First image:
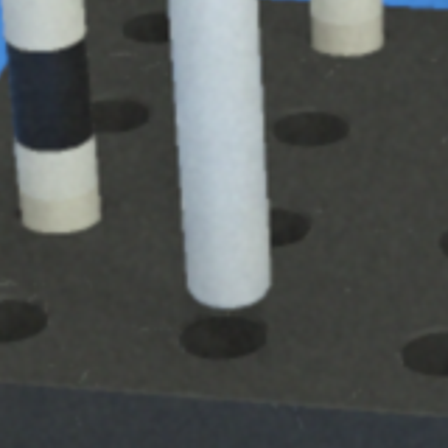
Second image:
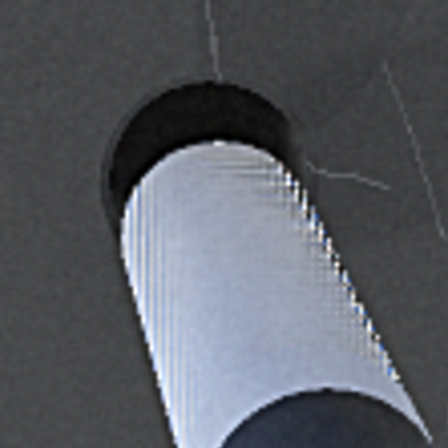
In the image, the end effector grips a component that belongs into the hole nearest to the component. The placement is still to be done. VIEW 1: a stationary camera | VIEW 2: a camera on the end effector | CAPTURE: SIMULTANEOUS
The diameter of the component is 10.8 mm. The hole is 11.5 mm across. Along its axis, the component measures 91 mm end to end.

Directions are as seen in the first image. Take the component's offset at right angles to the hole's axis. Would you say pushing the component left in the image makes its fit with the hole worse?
No
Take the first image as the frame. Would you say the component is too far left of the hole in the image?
No
